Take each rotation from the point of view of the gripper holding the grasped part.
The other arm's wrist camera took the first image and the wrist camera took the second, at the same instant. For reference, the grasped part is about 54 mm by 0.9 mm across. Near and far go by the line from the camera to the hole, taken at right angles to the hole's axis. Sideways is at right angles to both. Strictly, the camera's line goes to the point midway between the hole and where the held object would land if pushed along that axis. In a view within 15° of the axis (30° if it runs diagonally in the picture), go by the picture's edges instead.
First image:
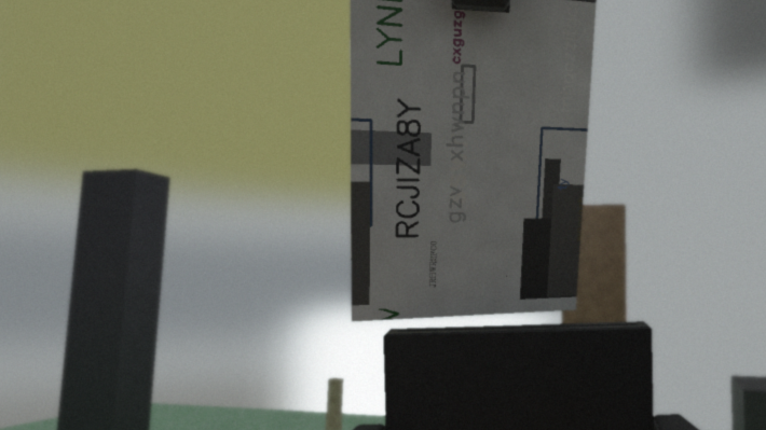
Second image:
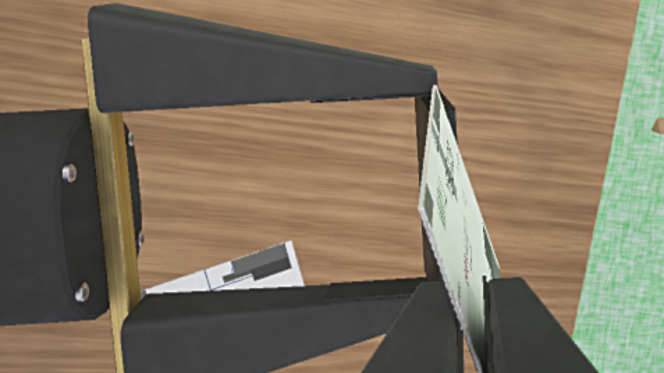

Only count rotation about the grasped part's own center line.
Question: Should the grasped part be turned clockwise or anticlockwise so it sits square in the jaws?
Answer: clockwise
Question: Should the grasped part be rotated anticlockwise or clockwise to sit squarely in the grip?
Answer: clockwise
